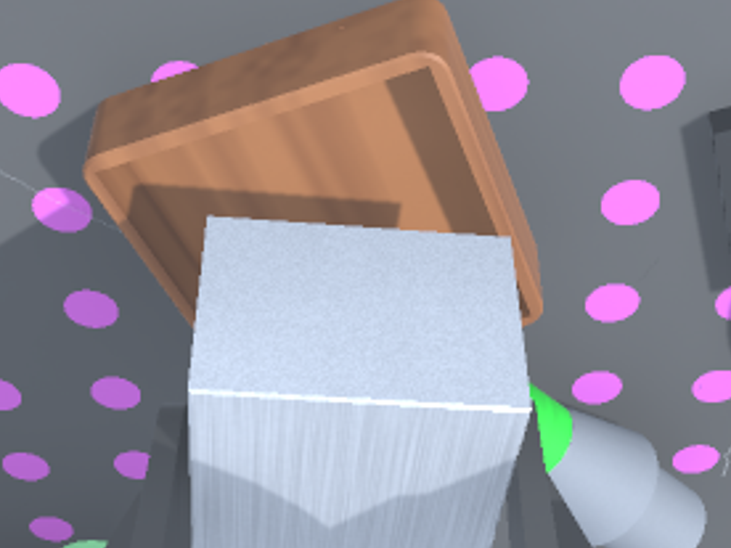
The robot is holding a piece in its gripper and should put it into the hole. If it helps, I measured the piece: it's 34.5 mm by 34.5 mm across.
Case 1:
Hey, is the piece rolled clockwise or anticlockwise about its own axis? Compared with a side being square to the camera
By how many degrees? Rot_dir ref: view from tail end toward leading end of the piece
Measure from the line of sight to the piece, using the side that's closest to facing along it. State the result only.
4.6° clockwise

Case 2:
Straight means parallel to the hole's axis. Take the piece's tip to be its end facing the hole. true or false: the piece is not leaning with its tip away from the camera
false

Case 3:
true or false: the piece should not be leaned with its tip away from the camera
true

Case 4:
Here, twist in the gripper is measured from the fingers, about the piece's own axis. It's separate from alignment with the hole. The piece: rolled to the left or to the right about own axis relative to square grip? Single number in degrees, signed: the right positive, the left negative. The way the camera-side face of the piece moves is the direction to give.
6.8

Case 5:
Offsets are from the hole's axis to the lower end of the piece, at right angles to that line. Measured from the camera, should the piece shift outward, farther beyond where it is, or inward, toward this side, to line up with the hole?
Inward

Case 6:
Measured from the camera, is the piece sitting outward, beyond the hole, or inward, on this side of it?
Outward

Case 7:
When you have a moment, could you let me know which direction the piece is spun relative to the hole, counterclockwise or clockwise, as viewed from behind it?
Clockwise

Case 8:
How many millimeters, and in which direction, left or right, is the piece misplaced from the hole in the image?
3 mm, right

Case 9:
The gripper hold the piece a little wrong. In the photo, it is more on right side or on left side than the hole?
Right side

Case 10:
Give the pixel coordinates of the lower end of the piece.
[348, 332]

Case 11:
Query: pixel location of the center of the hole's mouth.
[326, 248]

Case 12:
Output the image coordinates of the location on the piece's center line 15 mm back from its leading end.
[348, 423]

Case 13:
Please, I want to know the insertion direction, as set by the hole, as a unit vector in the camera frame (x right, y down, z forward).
[-0.01, -0.79, 0.61]

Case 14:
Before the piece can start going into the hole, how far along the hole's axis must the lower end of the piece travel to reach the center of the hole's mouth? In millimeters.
9 mm

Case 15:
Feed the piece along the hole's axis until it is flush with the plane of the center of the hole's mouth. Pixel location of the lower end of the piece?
[349, 282]
